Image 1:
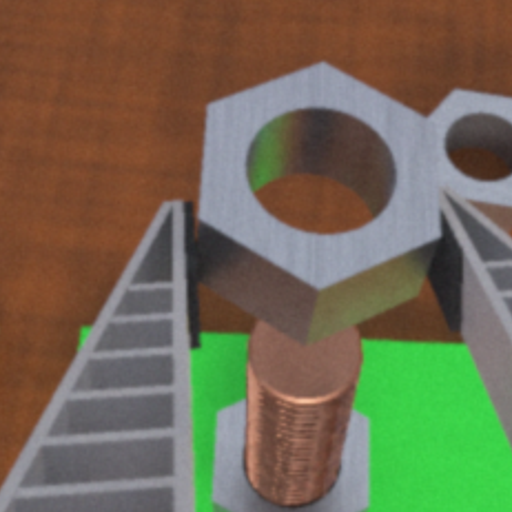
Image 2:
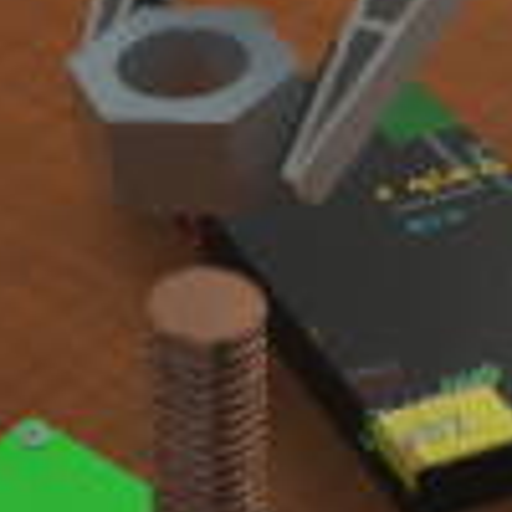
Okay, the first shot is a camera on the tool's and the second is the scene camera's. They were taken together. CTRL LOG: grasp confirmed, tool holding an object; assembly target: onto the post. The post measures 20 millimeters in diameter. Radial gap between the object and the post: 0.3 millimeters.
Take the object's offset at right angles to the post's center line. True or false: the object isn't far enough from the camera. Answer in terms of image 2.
True

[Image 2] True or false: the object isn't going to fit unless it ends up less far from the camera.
False
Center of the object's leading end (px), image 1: (307,232)
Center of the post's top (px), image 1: (305,347)
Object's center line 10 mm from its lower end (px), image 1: (315,196)
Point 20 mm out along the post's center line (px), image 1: (311,296)
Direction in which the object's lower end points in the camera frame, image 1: [-0.10, 0.56, 0.82]
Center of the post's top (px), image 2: (205,302)
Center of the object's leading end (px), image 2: (192,154)
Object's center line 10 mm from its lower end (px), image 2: (186,100)
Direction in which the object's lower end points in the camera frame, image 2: [0.13, 0.90, 0.42]
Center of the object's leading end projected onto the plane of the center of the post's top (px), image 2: (194,319)
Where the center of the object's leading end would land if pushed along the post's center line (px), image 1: (298,321)

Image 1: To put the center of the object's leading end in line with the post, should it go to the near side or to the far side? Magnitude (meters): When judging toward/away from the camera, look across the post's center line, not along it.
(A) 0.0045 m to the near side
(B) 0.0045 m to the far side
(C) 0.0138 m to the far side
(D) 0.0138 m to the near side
A
